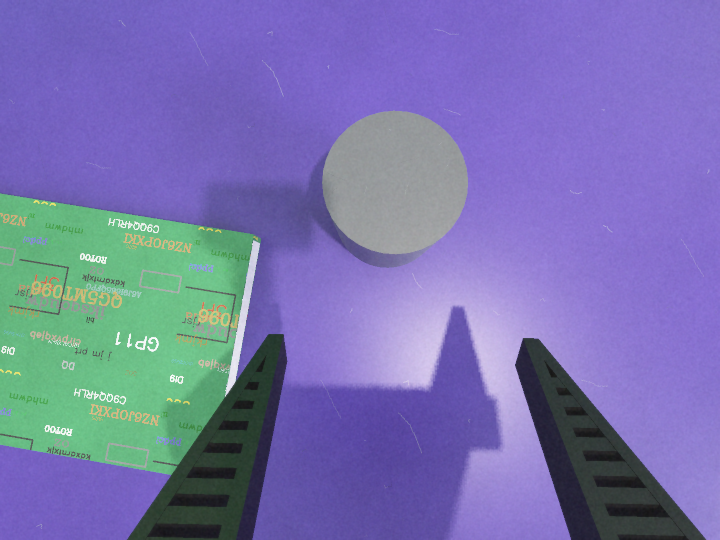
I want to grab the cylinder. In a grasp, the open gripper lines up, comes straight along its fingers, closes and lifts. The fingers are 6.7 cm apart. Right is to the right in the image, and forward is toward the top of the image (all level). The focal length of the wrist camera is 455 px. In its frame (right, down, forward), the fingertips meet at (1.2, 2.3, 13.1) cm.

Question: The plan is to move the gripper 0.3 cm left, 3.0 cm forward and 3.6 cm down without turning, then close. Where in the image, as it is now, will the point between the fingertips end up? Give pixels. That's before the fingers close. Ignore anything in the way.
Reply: (386, 258)

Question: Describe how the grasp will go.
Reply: A finger catches its edge, and pushes it aside.
